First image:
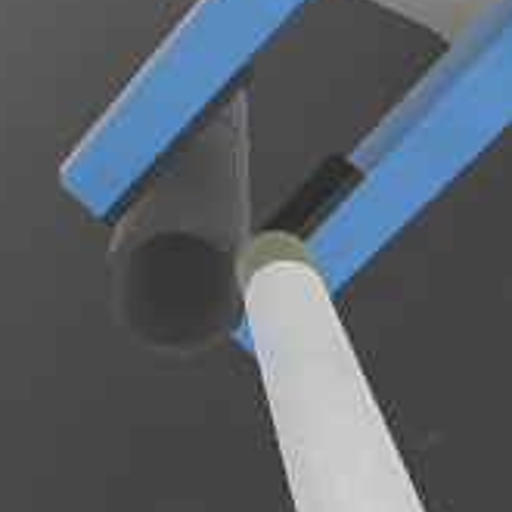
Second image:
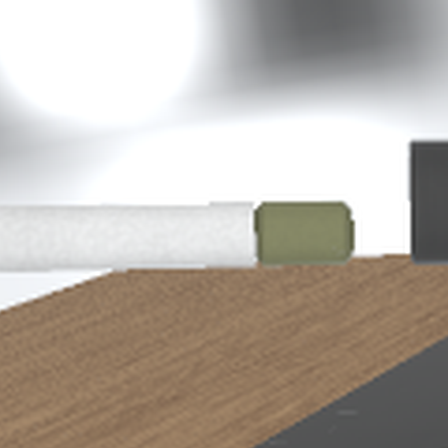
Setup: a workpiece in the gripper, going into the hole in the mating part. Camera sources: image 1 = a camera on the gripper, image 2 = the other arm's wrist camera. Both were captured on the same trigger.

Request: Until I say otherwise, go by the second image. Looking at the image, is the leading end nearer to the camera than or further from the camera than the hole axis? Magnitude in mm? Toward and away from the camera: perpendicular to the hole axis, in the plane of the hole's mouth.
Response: 10.7 mm nearer
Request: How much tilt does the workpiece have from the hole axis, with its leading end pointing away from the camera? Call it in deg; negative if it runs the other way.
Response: +6
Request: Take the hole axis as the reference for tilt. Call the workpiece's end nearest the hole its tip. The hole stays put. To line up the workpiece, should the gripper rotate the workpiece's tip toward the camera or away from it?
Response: Rotate the tip 6° toward the camera.
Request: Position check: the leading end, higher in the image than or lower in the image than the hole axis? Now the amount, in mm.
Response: 3.5 mm lower
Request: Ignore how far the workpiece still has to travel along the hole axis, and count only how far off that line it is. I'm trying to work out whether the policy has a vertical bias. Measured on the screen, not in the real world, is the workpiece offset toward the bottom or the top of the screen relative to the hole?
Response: Bottom
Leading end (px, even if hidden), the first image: (273, 264)
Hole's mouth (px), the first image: (177, 289)
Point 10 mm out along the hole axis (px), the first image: (173, 327)
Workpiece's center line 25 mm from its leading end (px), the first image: (302, 350)
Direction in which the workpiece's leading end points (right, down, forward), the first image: [-0.05, -0.24, 0.97]
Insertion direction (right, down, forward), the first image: [0.02, -0.31, 0.95]
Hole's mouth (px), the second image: (410, 202)
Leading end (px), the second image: (352, 232)
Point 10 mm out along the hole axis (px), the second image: (329, 203)
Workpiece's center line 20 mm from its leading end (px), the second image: (177, 235)
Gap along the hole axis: 6.9 mm
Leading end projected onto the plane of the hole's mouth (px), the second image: (411, 231)
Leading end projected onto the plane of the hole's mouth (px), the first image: (271, 240)
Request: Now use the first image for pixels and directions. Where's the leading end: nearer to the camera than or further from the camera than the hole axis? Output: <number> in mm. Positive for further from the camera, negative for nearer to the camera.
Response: -5.7
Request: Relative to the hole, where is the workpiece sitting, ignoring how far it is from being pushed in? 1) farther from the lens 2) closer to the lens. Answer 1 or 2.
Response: 2
